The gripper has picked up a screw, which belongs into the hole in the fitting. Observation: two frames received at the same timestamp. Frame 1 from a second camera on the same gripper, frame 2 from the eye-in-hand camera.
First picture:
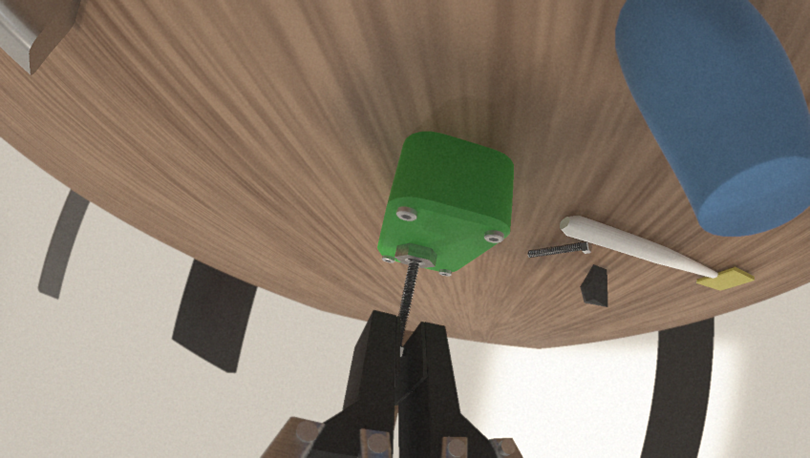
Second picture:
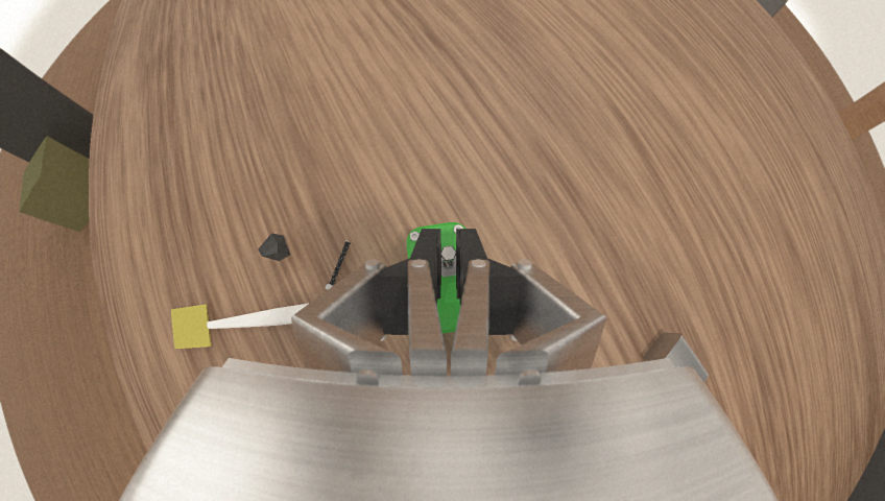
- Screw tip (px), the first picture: (414, 262)
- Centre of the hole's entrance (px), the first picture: (415, 261)
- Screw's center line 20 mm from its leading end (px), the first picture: (402, 319)
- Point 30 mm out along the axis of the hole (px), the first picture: (396, 348)
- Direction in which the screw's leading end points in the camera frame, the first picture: [0.20, -0.91, 0.36]
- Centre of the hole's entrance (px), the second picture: (448, 263)
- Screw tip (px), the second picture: (448, 263)
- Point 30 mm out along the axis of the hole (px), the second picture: (448, 253)
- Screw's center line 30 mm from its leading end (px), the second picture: (448, 254)
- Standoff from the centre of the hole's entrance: 0.2 mm
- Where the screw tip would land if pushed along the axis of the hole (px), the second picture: (448, 263)
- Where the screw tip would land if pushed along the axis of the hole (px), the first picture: (414, 261)
